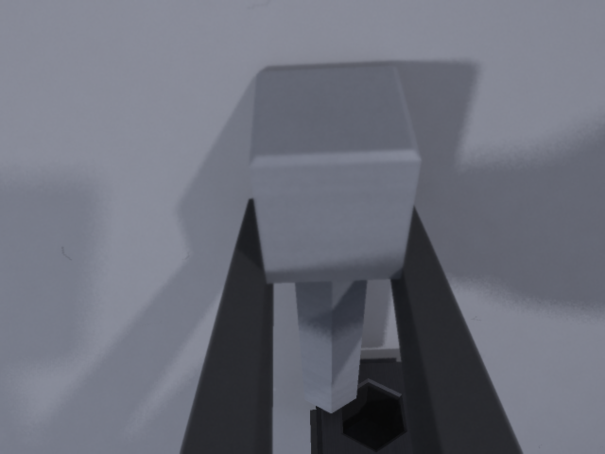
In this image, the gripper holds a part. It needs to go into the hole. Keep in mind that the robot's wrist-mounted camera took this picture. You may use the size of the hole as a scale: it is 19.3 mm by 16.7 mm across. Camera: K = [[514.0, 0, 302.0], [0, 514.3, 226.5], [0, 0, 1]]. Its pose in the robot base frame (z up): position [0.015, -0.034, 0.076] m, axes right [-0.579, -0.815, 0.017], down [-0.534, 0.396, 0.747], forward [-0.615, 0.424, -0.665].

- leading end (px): (329, 385)
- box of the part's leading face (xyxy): [304, 360, 355, 412]
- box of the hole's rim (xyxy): [341, 382, 404, 447]
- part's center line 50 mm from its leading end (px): (329, 281)
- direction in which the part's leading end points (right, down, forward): [0.04, 0.67, 0.74]
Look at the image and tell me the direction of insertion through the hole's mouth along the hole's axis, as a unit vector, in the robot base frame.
[-0.84, 0.54, 0.00]
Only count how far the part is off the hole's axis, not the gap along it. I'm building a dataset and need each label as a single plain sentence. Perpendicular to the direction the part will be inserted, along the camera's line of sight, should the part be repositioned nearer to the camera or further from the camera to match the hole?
It should be repositioned nearer to the camera.
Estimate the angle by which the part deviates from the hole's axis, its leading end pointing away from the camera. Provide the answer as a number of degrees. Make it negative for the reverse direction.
-1
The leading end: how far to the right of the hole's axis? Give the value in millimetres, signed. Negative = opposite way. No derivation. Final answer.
-12.2
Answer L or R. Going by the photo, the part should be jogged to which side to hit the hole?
R
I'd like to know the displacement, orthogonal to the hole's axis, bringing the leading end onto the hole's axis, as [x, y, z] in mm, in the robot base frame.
[-6.1, -9.6, 7.2]
